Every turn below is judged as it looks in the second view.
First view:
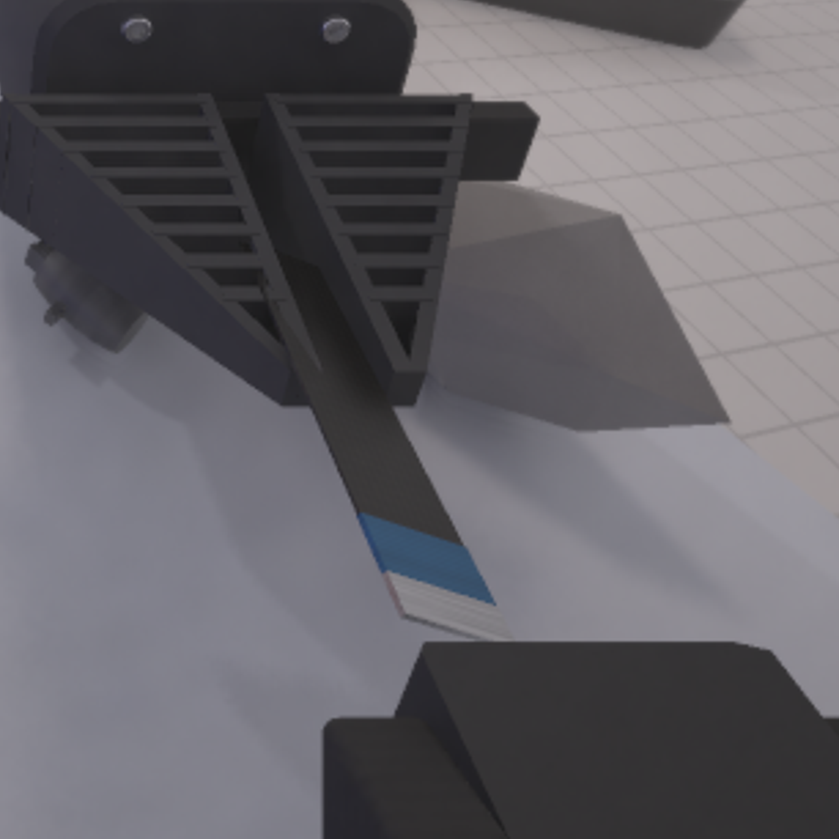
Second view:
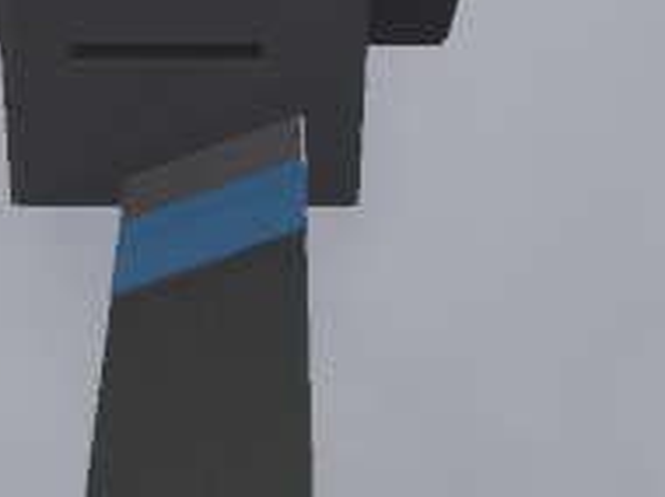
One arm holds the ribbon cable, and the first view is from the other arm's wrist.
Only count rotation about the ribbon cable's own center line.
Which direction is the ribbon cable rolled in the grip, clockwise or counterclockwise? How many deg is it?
counterclockwise, 26°
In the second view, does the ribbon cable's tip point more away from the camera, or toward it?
away
